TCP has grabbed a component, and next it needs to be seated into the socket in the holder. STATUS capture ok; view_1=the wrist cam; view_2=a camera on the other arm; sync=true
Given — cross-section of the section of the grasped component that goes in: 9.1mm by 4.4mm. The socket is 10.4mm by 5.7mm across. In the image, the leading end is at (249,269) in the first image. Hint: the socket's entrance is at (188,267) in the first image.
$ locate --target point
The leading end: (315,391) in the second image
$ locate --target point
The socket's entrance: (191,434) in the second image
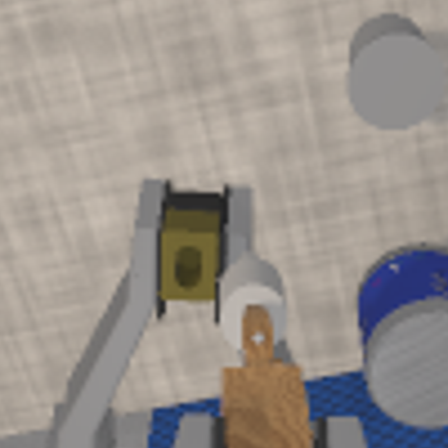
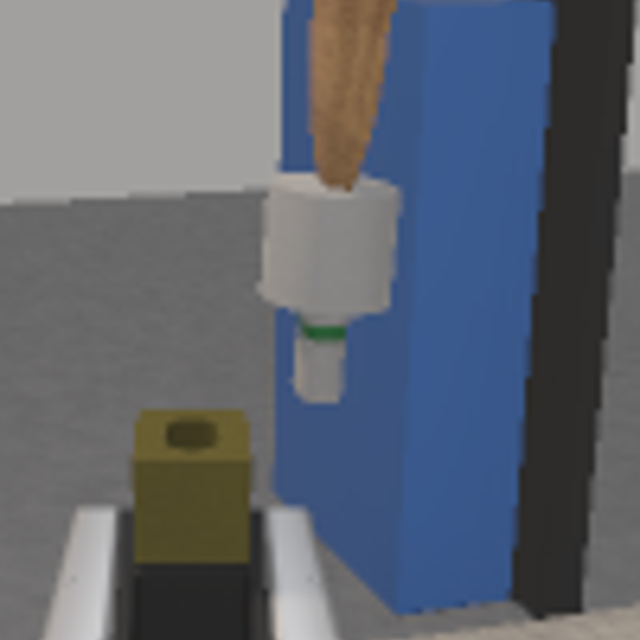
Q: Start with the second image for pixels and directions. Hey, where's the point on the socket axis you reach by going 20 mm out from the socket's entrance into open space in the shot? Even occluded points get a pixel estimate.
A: (191,246)

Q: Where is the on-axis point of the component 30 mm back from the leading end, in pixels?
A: (341,104)

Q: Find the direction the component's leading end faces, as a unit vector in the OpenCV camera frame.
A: [-0.06, 0.95, 0.32]

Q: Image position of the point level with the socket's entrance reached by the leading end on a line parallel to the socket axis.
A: (314,426)

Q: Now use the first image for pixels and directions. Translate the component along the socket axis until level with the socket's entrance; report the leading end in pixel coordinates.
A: (249,261)

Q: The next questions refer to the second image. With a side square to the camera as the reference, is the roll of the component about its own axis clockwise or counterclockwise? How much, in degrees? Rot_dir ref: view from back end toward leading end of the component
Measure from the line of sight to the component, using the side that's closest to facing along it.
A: Can't tell exactly from this view: probably between 8° clockwise and 27° counterclockwise. I'd look again from closer, or from another side.

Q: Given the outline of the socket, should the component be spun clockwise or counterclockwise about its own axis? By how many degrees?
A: Can't tell exactly from this view: probably between 26° clockwise and 2° counterclockwise. I'd look again from closer, or from another side.

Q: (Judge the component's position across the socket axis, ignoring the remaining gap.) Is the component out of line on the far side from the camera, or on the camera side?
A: On the far side from the camera, 3.1 mm.

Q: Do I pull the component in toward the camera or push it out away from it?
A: Pull it in toward the camera, 3.1 mm.

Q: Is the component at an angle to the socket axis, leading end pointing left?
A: yes

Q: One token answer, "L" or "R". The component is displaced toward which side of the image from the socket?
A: R

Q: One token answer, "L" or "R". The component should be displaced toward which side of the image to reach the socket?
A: L
